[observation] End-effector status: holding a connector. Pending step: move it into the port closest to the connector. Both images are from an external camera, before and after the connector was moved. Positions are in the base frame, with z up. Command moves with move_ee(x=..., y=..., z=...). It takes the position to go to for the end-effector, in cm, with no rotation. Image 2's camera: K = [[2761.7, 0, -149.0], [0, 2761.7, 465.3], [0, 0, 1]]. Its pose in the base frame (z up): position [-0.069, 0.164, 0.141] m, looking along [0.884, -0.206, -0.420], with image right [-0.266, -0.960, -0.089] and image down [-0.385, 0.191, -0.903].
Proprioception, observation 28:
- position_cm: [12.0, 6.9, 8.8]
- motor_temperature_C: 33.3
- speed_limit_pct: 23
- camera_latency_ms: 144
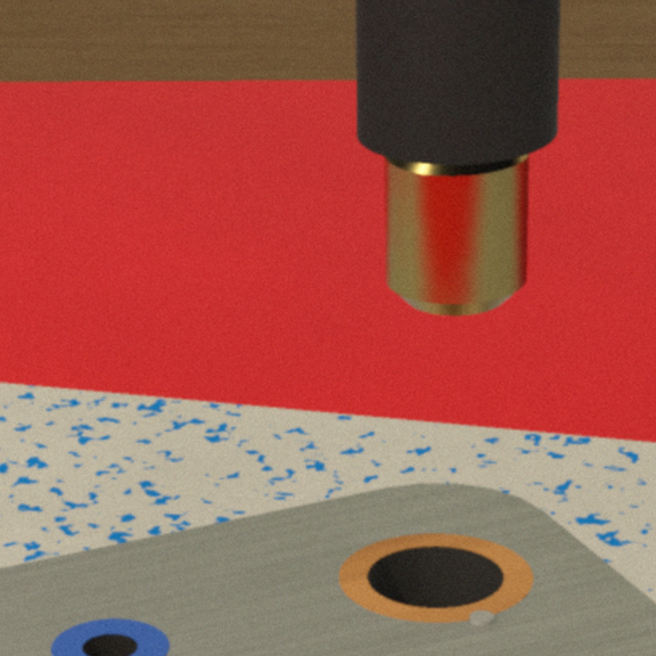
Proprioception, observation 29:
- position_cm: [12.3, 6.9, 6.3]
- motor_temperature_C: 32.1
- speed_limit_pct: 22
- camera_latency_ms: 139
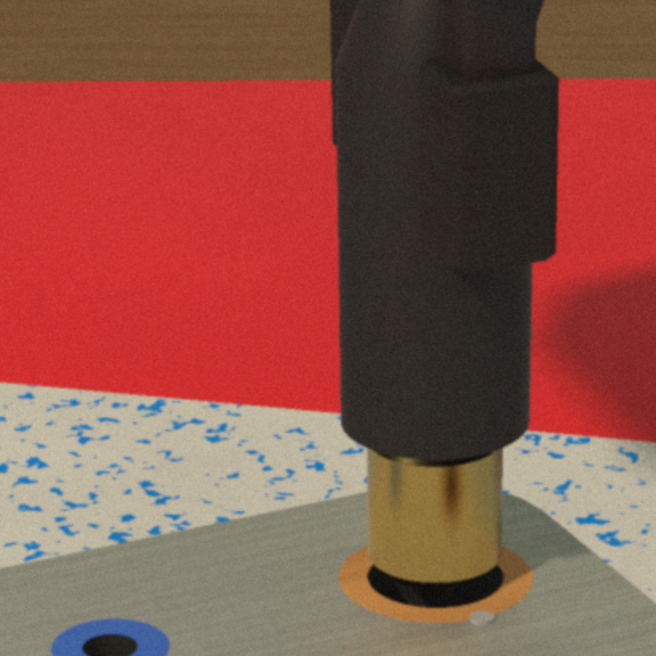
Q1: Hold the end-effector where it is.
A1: move_ee(x=12.3, y=6.9, z=6.3)
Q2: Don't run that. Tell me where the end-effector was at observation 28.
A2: [12.0, 6.9, 8.8]
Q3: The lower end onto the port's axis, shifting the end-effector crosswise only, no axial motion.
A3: move_ee(x=12.3, y=6.9, z=6.3)
